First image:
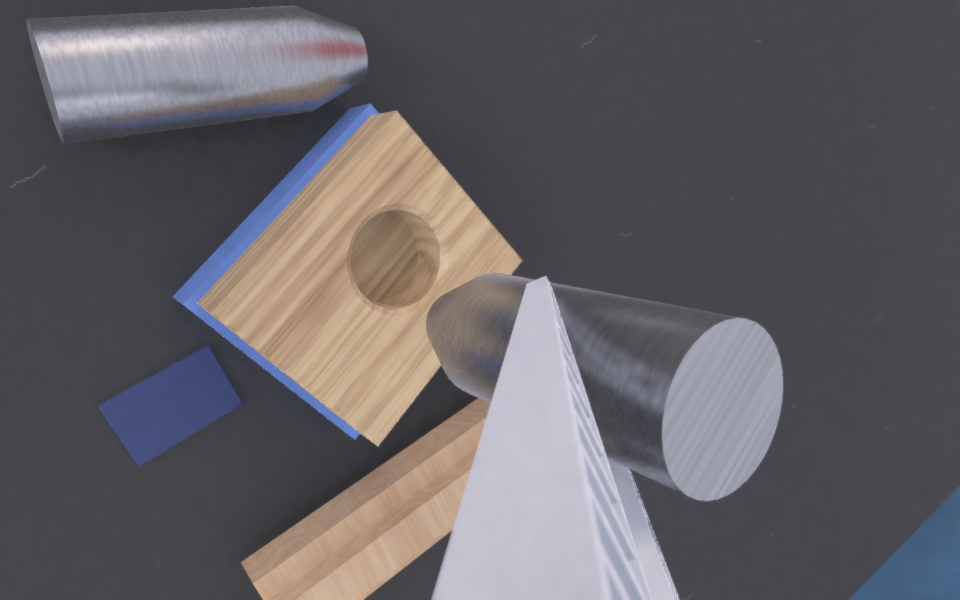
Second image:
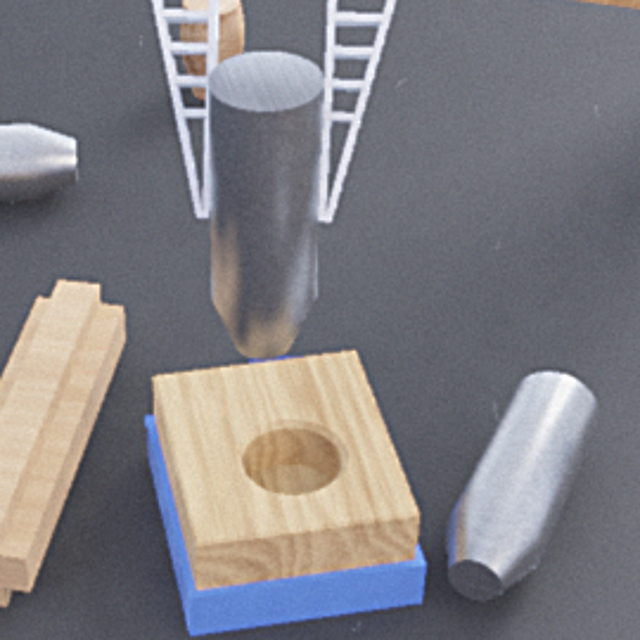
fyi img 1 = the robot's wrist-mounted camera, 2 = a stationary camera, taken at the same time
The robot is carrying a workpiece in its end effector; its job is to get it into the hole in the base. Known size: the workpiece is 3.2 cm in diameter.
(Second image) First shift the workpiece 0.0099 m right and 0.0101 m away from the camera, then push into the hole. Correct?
Not yet. That move goes the wrong way. Shift the workpiece 0.0099 m right and 0.0101 m towards the camera. Then push it straight in.
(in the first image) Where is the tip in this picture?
(453, 322)
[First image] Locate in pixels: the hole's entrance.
(400, 260)
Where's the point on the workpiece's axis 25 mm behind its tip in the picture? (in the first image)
(504, 339)
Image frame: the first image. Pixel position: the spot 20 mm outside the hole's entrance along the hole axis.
(430, 266)
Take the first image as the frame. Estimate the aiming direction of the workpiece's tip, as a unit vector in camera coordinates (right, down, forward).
[-0.55, -0.14, 0.82]
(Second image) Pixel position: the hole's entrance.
(292, 456)
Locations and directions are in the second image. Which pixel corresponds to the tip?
(263, 342)
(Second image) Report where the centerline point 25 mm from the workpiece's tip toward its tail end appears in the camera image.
(263, 276)
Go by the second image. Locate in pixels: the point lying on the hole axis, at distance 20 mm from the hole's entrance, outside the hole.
(293, 409)
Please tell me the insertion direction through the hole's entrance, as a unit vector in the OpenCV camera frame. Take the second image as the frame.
[0.03, 0.71, 0.70]
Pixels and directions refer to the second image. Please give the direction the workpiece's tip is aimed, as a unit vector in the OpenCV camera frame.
[0.03, 0.71, 0.70]
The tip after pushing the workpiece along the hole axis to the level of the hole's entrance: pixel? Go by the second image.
(262, 435)
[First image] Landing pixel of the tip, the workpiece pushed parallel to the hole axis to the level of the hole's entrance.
(391, 302)
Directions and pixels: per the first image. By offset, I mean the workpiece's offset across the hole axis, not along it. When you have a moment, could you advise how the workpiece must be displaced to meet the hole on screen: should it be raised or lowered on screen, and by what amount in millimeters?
Raised, 14.1 mm
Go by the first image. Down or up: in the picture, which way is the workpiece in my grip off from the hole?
down
